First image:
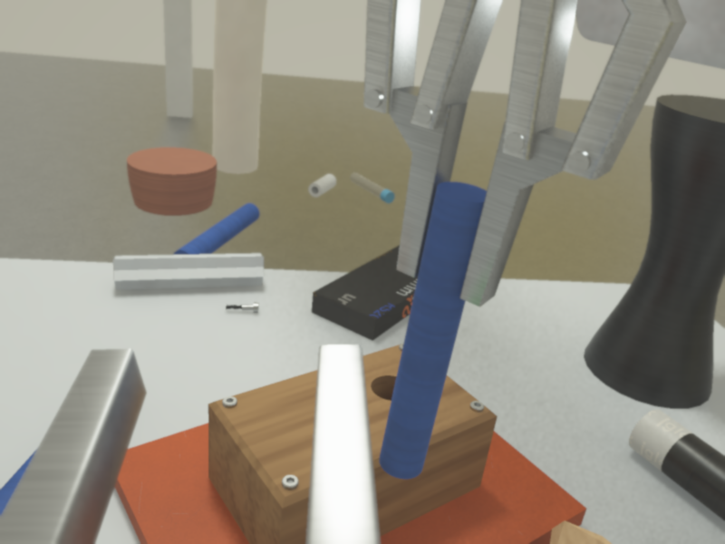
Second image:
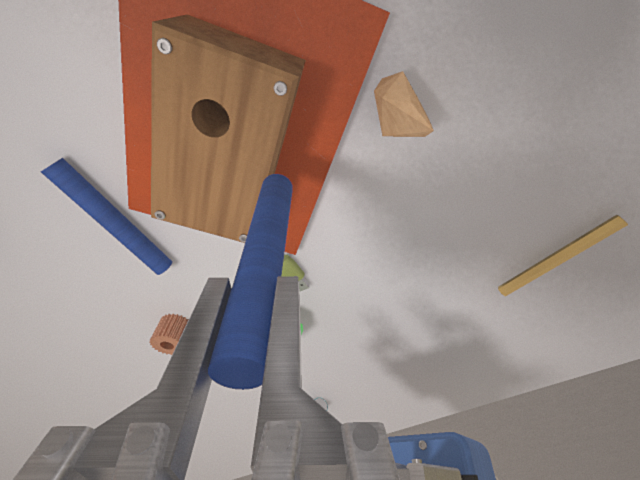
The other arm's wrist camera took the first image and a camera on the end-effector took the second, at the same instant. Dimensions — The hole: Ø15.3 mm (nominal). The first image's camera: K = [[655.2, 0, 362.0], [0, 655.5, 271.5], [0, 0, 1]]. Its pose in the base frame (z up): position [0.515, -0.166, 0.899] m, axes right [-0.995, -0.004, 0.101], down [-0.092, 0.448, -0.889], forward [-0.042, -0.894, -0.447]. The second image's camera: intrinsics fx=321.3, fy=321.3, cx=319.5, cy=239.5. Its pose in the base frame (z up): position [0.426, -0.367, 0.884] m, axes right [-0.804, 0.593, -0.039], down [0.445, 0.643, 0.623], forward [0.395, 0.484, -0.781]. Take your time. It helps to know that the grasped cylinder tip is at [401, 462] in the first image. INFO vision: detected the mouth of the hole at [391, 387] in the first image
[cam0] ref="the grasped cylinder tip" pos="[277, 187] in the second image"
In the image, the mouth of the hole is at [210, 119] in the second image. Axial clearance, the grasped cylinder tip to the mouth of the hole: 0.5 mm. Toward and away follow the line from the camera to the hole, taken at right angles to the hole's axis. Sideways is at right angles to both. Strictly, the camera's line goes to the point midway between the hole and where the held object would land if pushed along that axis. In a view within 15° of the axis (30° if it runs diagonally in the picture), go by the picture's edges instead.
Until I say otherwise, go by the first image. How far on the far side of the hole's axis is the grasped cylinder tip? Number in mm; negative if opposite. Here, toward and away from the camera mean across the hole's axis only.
-38
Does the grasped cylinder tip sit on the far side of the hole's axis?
no
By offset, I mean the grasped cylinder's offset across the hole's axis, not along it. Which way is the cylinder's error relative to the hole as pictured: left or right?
Right
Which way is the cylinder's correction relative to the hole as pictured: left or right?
Left
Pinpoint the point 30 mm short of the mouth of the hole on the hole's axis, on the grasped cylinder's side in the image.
[401, 317]
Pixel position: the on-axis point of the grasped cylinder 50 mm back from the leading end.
[432, 328]
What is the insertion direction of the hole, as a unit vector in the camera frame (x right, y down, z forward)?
[-0.10, 0.89, 0.45]
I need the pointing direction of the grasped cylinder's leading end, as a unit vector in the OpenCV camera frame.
[-0.15, 0.88, 0.45]
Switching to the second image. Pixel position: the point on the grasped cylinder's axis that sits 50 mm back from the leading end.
[262, 259]
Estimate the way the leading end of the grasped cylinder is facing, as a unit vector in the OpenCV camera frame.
[-0.01, -0.61, 0.79]
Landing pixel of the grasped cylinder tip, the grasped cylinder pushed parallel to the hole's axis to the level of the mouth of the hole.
[277, 187]
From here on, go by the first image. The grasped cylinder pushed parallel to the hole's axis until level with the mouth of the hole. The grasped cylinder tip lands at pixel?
[400, 463]
